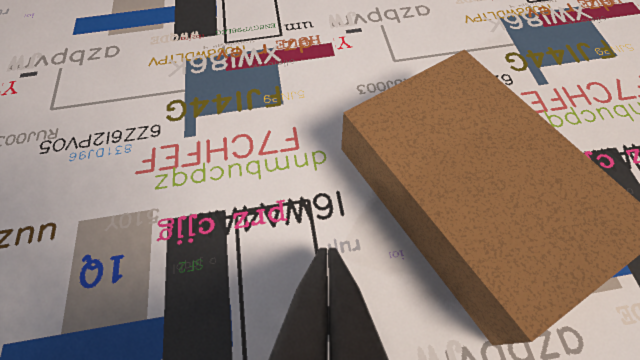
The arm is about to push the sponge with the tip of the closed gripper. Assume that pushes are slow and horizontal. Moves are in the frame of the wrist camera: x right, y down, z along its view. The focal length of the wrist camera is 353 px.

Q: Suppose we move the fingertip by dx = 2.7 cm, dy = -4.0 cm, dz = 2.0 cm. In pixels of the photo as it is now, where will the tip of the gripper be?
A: [390, 153]

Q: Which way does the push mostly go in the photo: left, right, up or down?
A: up

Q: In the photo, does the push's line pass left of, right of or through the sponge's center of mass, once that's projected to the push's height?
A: Left of it

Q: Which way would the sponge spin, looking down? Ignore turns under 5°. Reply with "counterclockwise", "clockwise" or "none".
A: clockwise

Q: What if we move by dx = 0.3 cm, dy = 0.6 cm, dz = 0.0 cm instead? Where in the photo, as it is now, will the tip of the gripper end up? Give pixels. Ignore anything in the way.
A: [334, 274]

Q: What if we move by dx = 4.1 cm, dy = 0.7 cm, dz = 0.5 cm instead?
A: [436, 275]

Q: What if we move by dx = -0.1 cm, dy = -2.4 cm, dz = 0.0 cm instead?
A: [325, 192]

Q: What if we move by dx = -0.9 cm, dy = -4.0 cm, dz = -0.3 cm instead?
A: [301, 149]

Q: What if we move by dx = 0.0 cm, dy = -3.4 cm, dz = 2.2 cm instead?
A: [326, 167]
